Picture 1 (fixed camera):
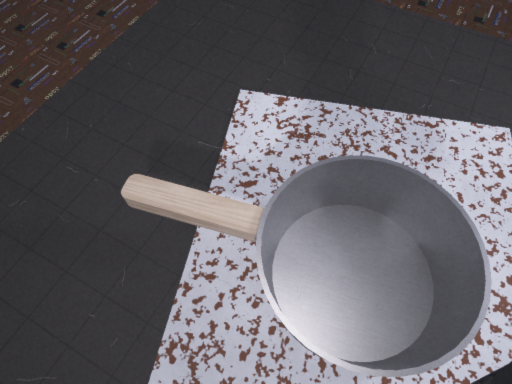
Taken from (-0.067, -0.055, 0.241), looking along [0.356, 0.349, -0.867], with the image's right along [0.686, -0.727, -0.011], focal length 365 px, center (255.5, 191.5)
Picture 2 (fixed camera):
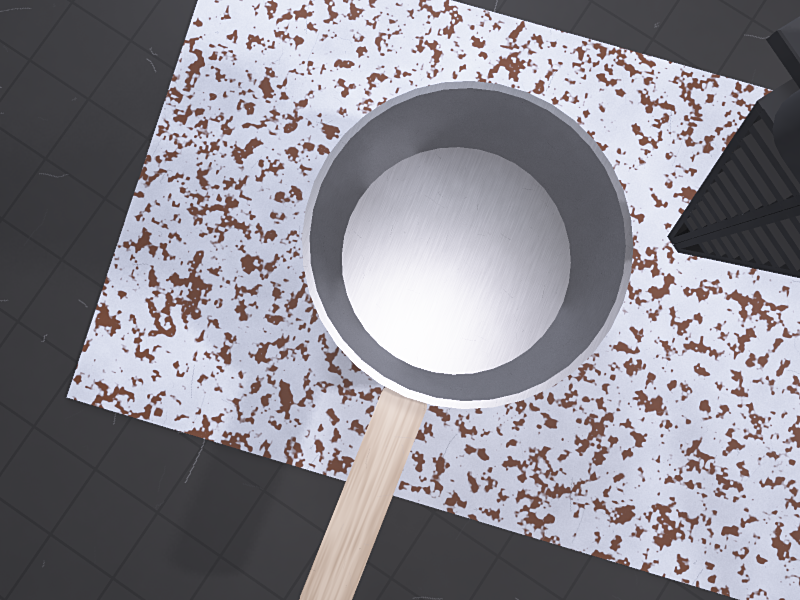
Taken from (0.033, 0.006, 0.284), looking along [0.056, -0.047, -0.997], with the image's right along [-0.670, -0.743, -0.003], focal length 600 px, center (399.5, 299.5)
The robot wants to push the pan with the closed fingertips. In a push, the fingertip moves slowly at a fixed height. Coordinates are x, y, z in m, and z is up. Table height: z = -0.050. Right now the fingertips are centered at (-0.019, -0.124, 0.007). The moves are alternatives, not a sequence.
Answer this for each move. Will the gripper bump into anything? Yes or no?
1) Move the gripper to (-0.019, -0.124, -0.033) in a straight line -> No
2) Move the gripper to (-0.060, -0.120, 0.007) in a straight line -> No
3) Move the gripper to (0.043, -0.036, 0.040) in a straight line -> No
